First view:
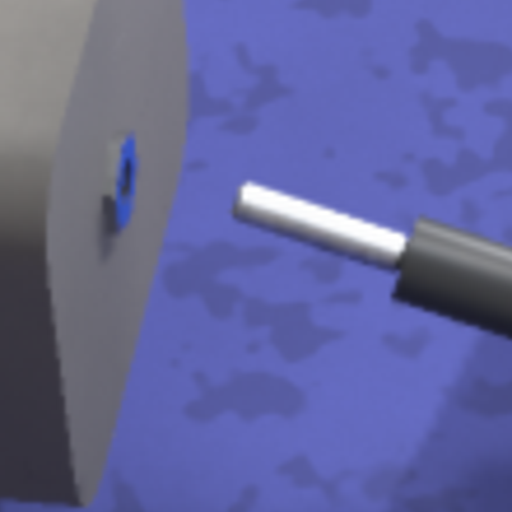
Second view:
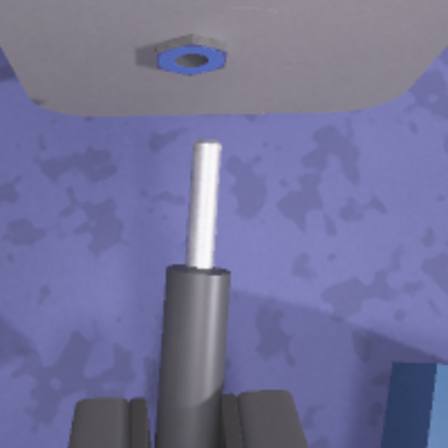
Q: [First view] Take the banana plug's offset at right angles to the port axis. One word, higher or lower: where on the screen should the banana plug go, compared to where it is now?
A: higher

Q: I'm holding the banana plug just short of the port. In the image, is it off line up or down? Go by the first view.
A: down

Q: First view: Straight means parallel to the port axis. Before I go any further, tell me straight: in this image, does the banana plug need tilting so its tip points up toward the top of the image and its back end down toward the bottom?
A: No

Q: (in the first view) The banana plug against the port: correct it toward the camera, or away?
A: toward the camera

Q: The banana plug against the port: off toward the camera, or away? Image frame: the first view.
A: away

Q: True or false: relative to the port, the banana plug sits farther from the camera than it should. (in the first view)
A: True

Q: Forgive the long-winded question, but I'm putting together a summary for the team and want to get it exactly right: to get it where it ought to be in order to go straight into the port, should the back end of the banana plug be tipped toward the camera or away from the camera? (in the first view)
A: Toward
